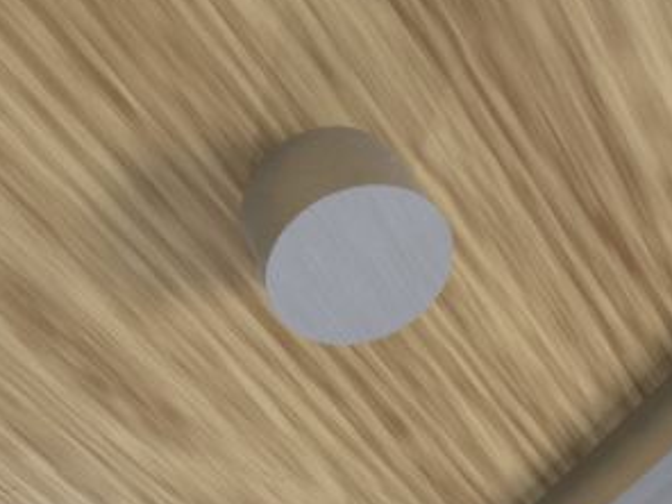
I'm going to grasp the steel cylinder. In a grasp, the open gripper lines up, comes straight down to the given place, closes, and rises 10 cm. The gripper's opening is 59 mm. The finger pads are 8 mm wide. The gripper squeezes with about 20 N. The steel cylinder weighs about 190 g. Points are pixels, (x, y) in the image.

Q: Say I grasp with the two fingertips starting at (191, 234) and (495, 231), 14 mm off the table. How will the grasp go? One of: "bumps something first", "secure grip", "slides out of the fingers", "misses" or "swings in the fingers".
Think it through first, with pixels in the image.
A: Way in: clear.
The fingers overlap it by 13 mm from their tips.
Width at the pads: 32 mm
Once gripped, the pads press on it head-on.
Weight: about 190 g
Center of mass: (338, 234), 1 mm horizontally from the middle of where it's gripped
The pads can hold that.
Answer: secure grip
